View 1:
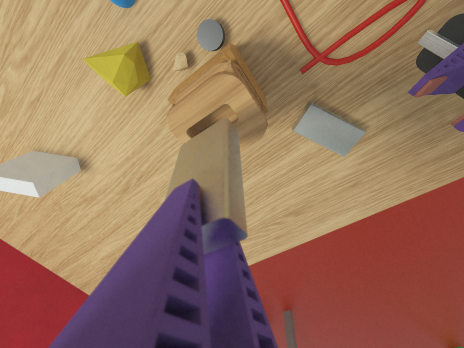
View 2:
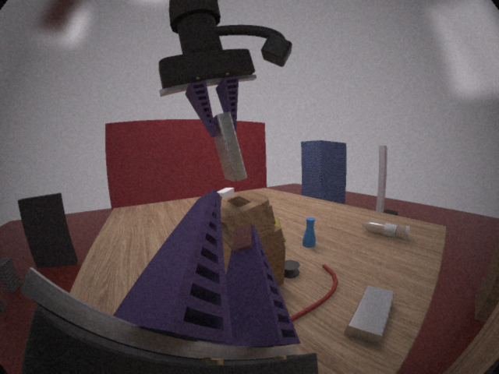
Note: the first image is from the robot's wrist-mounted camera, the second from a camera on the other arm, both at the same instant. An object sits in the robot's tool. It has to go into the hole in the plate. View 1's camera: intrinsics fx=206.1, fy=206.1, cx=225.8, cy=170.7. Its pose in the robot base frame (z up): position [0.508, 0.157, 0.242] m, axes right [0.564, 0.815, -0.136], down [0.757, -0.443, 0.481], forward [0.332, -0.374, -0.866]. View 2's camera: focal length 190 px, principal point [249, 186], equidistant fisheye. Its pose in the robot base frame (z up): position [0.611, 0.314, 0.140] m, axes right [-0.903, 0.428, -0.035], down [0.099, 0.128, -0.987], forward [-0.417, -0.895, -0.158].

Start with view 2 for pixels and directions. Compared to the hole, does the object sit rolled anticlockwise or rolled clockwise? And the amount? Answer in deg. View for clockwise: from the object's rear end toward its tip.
Clockwise, 1°
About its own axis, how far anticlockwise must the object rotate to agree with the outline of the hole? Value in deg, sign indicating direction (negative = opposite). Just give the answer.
1
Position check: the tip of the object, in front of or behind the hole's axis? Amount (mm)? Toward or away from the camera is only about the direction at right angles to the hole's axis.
In front, 0.9 mm
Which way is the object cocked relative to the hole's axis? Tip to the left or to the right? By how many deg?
0°
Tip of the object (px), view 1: [208, 141]
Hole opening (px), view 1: [212, 126]
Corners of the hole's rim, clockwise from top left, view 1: [184, 131], [227, 102], [240, 120], [199, 147]
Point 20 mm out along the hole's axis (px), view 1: [210, 139]
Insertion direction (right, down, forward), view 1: [0.00, -0.65, 0.76]
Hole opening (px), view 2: [238, 201]
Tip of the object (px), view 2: [235, 178]
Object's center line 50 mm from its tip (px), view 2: [224, 137]
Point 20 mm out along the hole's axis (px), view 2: [233, 185]
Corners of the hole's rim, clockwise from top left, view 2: [226, 200], [238, 195], [251, 201], [238, 207]
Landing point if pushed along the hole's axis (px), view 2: [241, 200]
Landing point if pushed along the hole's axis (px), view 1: [211, 121]
